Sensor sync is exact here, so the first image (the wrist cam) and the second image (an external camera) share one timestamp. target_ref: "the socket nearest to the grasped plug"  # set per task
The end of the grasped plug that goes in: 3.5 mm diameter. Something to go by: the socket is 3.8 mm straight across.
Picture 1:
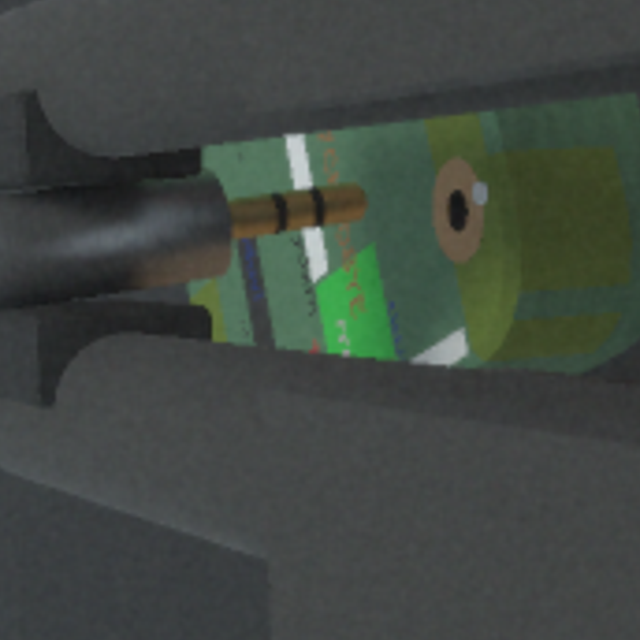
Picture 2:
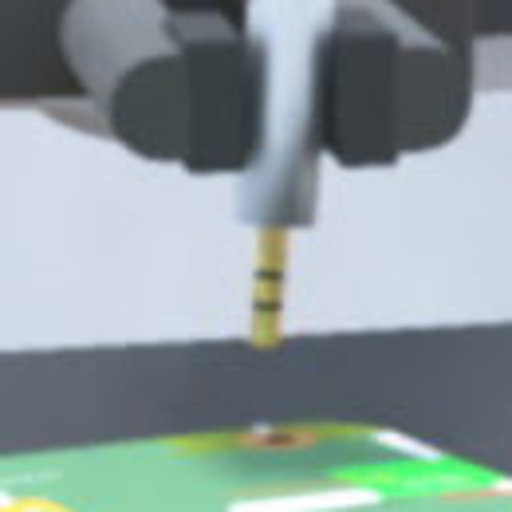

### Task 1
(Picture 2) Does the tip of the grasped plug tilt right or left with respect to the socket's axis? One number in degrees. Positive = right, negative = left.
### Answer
-5
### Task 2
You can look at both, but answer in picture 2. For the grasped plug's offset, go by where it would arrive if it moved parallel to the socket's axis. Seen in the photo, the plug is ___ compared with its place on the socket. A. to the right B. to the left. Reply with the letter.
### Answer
B
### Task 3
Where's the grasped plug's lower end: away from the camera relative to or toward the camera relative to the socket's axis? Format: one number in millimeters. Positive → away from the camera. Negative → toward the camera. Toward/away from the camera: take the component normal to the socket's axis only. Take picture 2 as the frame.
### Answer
+2
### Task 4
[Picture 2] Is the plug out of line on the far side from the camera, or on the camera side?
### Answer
On the far side from the camera, 2 mm.
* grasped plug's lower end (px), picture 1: (361, 200)
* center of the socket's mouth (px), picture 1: (458, 210)
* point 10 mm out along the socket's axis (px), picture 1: (357, 216)
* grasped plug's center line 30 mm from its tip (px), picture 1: (30, 249)
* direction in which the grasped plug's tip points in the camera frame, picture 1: [0.93, -0.15, 0.34]
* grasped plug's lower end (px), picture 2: (264, 345)
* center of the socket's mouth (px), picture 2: (279, 439)
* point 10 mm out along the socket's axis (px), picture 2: (278, 351)
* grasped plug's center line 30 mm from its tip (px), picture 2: (285, 75)
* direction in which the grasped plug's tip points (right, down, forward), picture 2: [-0.06, 0.94, 0.32]
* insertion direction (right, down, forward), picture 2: [0.03, 0.95, 0.31]
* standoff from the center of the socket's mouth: 10 mm
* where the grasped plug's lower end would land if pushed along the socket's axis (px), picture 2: (265, 436)
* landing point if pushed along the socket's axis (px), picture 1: (466, 194)
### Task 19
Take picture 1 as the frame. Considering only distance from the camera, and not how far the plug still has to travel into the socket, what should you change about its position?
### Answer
Move it farther from the camera
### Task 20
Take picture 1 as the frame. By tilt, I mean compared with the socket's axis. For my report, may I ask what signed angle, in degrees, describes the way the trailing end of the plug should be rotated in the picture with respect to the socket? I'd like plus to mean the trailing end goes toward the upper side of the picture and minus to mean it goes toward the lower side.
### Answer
+5°
